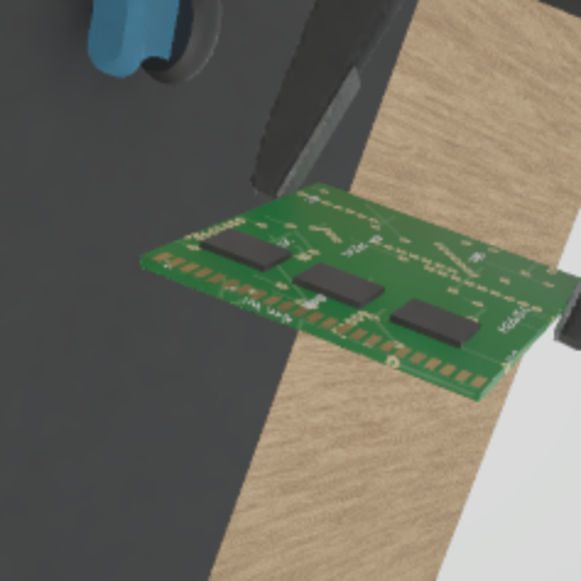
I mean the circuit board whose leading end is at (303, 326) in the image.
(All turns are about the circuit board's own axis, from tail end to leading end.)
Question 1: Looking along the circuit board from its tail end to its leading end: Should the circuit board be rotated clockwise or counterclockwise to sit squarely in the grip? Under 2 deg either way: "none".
Counterclockwise

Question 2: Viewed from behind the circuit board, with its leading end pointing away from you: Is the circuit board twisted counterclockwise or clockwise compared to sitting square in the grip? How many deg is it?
5 deg clockwise

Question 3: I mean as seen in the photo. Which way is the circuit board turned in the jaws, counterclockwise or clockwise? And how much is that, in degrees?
5 deg counterclockwise

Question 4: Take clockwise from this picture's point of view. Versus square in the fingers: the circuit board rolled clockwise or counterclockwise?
Counterclockwise
